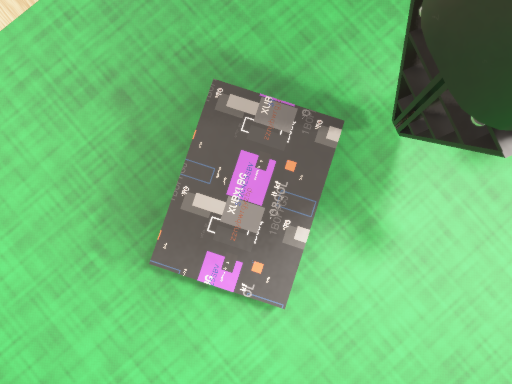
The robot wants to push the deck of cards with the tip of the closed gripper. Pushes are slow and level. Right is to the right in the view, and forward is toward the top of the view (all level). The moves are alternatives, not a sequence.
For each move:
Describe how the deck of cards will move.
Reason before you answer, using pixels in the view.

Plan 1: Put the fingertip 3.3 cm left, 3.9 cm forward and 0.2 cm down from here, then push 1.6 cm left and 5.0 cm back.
Center of mass: (248, 193)
Path: (335, 52) to (305, 146)
Looking along the push, its line passes 2.0 cm left of the center of mass.
Pushing on the left turns it clockwise.
Answer: It slides, and turns clockwise by about 10° (seen from above).

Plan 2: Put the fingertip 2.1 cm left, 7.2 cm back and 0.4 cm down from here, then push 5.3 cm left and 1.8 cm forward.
Center of mass: (248, 193)
Path: (363, 267) to (257, 232)
Looking along the push, its line passes 1.7 cm left of the center of mass.
Pushing on the left turns it clockwise.
Answer: It slides, and turns clockwise by about 20° (seen from above).
